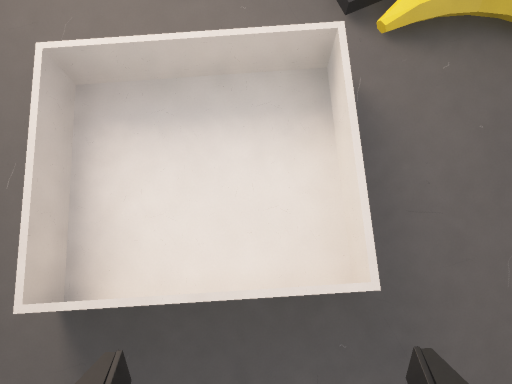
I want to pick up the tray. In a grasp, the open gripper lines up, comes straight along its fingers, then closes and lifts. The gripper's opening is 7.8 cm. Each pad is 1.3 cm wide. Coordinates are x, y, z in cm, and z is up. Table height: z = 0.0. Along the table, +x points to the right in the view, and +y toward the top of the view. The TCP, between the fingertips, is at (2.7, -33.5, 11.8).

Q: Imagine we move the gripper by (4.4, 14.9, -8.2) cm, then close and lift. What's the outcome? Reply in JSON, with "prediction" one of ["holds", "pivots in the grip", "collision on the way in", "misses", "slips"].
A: {"prediction": "holds"}
